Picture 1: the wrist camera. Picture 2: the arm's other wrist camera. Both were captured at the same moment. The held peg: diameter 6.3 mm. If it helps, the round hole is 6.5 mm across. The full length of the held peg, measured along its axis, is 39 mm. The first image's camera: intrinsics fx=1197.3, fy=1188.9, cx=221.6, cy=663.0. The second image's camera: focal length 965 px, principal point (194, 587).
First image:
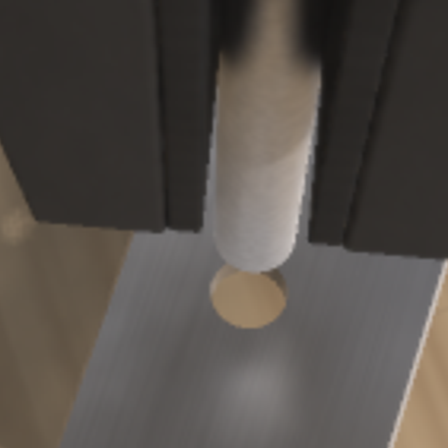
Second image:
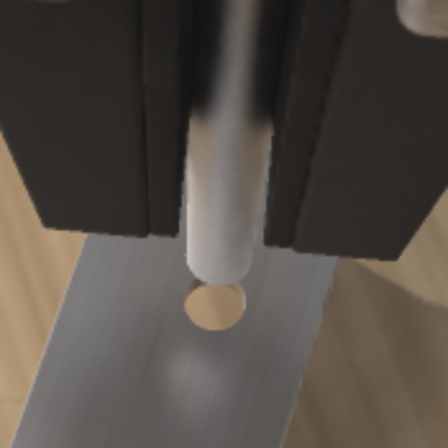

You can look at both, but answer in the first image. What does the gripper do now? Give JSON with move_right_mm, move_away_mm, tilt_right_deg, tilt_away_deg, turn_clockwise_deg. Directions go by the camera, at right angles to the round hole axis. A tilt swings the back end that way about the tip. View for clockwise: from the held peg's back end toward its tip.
{"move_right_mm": 0.0, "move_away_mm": 0.0, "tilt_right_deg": 0, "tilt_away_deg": 0, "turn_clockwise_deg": 0}
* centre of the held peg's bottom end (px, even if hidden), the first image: (254, 239)
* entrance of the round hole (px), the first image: (249, 292)
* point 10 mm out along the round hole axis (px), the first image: (254, 230)
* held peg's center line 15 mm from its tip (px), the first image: (265, 120)
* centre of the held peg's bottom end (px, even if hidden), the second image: (218, 258)
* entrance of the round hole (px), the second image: (215, 301)
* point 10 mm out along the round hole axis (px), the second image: (219, 252)
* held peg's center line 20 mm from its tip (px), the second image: (231, 125)
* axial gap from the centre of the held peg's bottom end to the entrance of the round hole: 9 mm
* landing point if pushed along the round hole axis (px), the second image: (215, 300)
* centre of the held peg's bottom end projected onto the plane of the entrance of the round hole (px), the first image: (249, 292)
